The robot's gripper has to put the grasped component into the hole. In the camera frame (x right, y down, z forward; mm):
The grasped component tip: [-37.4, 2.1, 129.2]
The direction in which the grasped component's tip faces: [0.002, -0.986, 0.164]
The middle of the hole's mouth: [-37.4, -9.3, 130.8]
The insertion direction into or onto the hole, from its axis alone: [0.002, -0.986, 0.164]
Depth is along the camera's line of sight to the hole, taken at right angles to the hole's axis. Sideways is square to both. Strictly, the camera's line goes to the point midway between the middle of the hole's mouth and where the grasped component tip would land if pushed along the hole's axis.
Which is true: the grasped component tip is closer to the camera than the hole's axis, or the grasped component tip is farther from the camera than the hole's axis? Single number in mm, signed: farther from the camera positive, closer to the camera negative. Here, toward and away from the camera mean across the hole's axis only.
0.3
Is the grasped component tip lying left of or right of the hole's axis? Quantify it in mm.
Right, 0.1 mm
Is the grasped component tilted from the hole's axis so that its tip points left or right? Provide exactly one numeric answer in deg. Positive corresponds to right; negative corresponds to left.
0.0
